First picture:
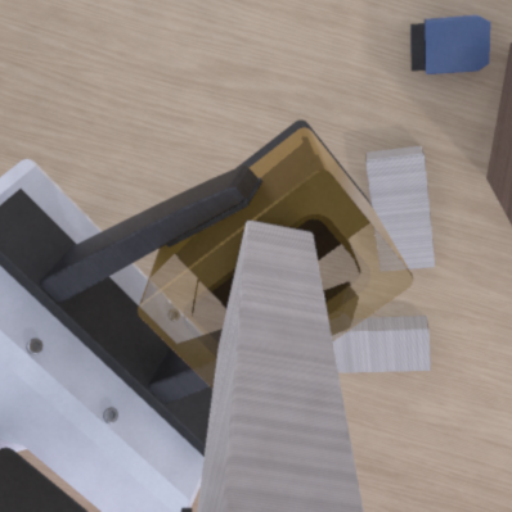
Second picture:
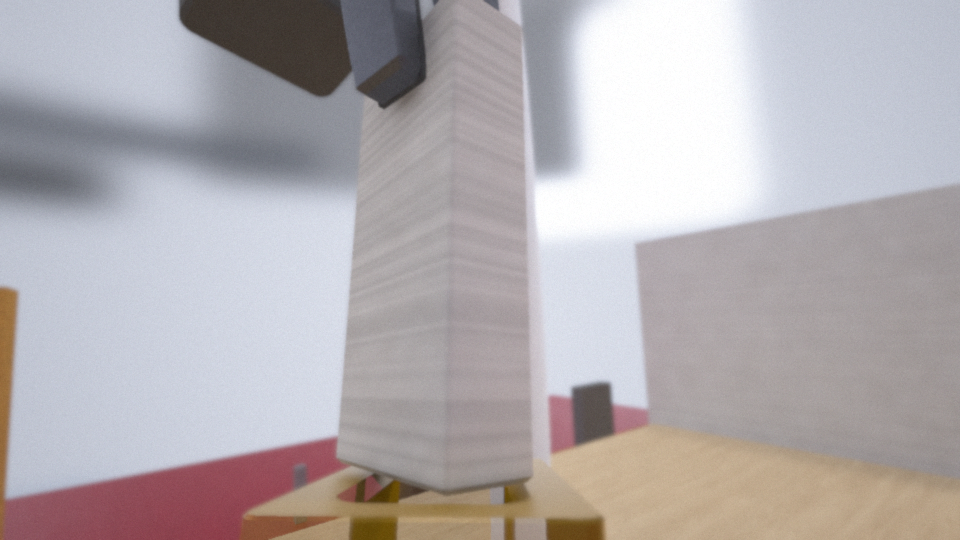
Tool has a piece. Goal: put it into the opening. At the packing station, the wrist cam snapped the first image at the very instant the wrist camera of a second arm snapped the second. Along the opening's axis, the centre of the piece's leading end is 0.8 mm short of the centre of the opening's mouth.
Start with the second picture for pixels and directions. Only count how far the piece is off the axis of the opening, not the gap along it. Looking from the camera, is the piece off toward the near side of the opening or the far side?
Near side

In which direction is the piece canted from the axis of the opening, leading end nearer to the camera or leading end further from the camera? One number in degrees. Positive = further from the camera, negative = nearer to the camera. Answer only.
+2

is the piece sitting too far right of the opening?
no

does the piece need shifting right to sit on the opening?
yes

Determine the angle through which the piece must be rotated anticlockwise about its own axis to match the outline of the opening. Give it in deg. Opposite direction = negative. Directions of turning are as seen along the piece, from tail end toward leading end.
-39

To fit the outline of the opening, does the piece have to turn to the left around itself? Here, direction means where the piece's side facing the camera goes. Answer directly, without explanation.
yes

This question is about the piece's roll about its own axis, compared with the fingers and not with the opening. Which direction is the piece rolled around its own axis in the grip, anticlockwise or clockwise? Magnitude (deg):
14° clockwise

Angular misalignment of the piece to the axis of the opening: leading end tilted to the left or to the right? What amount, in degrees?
0°

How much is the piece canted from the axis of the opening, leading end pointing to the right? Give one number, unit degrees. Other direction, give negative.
0
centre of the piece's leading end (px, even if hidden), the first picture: (264, 290)
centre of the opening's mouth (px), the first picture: (276, 296)
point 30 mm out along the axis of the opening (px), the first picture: (284, 375)
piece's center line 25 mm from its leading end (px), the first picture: (264, 356)
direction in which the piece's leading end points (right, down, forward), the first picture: [-0.03, -0.30, 0.95]
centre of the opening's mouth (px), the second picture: (445, 476)
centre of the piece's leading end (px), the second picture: (423, 471)
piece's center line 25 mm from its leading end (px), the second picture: (428, 315)
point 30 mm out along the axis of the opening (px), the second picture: (449, 294)
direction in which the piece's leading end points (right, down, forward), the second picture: [0.00, 0.97, -0.26]
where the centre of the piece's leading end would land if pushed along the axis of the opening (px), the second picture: (423, 477)
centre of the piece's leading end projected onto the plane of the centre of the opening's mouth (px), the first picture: (264, 289)

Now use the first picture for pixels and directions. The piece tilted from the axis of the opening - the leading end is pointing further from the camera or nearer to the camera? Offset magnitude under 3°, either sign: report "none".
none

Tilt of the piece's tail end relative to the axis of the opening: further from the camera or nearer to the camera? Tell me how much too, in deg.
1° further

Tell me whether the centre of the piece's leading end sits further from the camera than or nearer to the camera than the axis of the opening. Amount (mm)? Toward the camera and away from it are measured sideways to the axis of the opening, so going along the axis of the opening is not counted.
2.2 mm nearer

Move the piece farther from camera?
Yes
